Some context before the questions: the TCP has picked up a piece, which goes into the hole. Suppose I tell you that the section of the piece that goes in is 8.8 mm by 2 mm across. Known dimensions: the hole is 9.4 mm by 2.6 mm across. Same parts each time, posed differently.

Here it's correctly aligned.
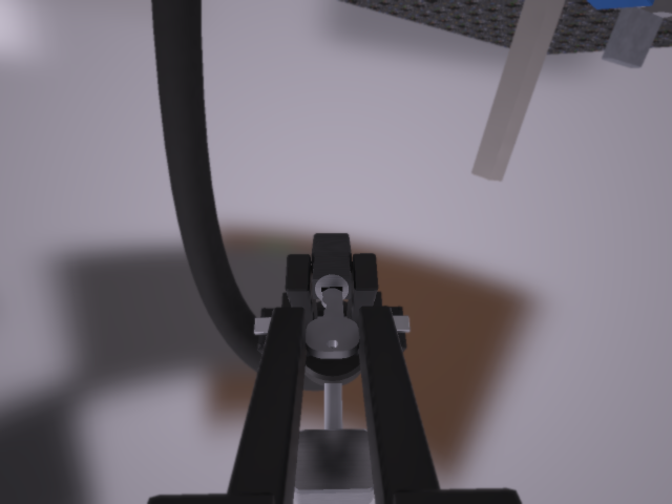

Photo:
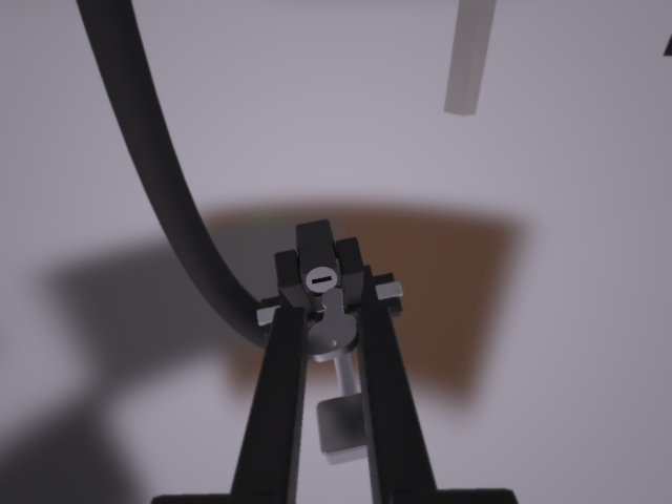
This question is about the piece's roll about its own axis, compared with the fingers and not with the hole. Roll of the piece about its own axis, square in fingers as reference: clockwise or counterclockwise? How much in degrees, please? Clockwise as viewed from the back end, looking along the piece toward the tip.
21 degrees counterclockwise

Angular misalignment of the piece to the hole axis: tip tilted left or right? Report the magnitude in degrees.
6 degrees right

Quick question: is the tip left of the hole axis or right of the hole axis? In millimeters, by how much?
4 mm right

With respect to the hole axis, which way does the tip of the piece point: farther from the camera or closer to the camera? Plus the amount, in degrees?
6 degrees farther

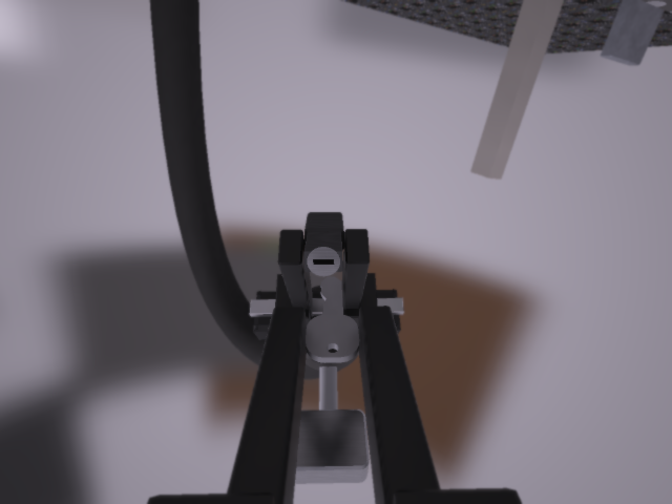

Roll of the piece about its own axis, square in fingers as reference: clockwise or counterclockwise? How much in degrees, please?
0 degrees

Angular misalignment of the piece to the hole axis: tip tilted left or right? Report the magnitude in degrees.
1 degree left

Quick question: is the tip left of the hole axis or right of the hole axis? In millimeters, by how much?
3 mm right

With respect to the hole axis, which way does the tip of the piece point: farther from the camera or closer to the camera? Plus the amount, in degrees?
13 degrees closer

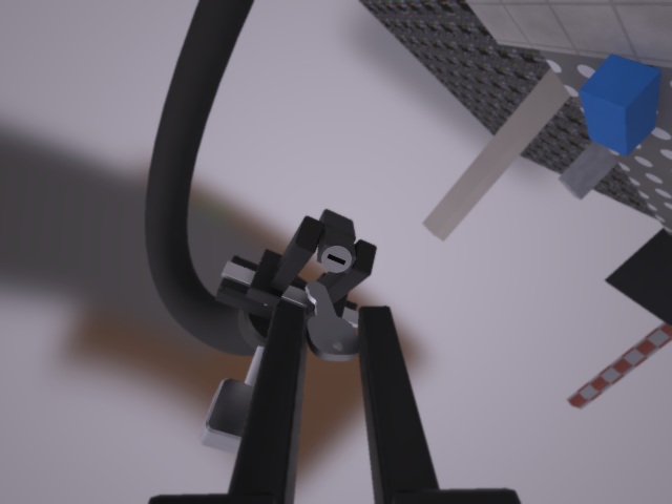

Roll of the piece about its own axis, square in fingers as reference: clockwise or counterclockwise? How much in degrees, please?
20 degrees clockwise

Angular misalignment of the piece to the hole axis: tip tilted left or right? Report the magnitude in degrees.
15 degrees left

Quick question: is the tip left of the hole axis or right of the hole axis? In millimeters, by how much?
10 mm left

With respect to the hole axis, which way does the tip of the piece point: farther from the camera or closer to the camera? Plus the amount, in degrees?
9 degrees closer

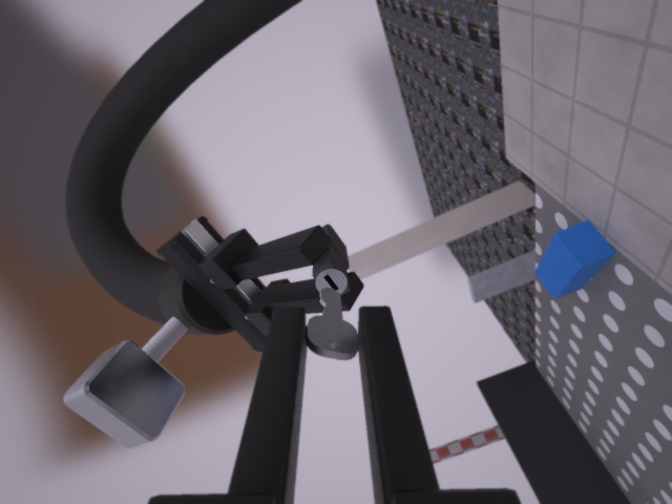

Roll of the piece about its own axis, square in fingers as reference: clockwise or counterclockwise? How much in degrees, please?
16 degrees clockwise

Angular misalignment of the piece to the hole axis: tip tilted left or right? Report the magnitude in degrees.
1 degree left

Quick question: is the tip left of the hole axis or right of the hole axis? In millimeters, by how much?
1 mm left

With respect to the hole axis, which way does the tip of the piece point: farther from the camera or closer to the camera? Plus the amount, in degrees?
1 degree closer

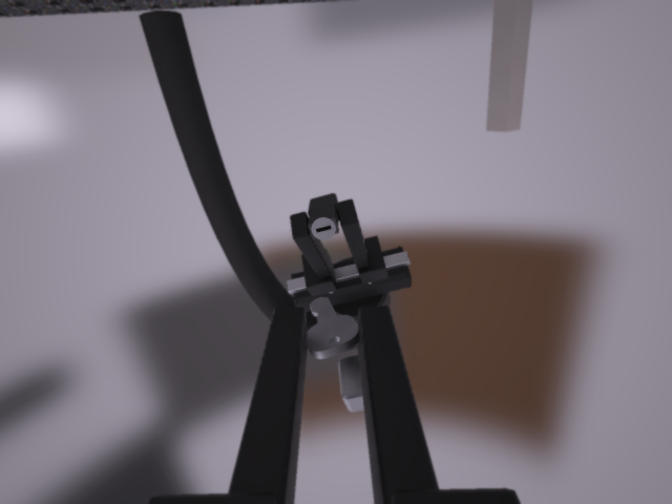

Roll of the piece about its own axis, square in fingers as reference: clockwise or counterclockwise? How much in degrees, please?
17 degrees counterclockwise

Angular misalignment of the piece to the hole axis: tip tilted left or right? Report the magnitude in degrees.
11 degrees left

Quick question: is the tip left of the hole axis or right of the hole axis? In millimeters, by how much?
1 mm left

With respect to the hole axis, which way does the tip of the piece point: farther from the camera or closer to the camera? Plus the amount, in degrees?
10 degrees farther

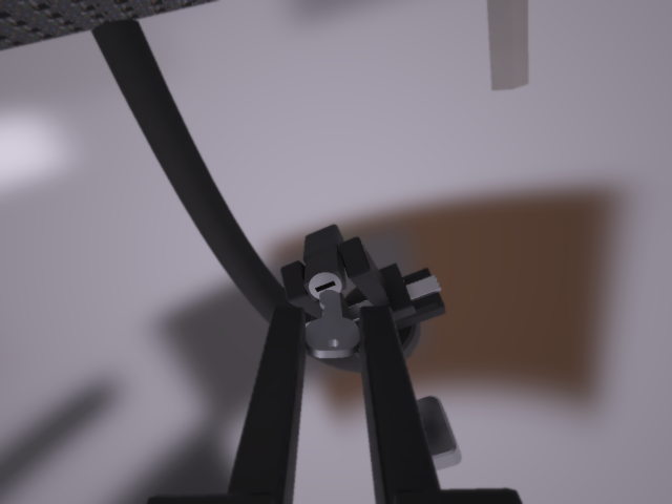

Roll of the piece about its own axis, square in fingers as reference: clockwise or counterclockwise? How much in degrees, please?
0 degrees

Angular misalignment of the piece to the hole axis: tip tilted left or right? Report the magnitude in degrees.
1 degree left

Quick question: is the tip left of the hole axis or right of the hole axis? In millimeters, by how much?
1 mm right

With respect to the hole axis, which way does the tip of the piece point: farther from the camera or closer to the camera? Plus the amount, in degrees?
4 degrees farther

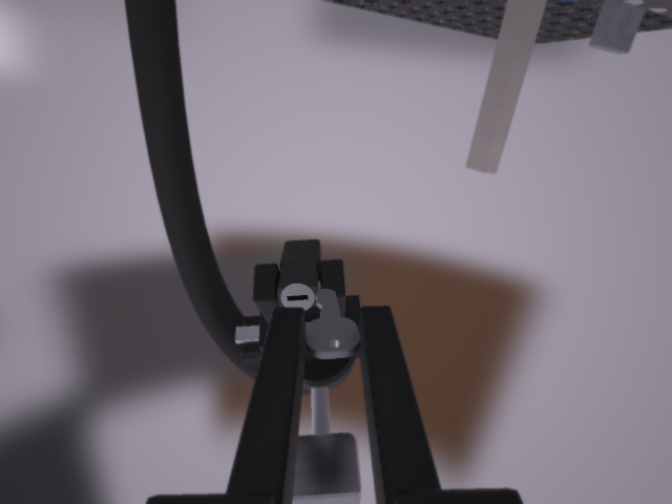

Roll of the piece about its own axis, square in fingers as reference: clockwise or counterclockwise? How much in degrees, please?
0 degrees

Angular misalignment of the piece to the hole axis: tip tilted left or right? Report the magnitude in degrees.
5 degrees left

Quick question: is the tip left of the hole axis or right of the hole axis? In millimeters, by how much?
12 mm right

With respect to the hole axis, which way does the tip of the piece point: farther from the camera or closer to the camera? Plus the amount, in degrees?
1 degree farther
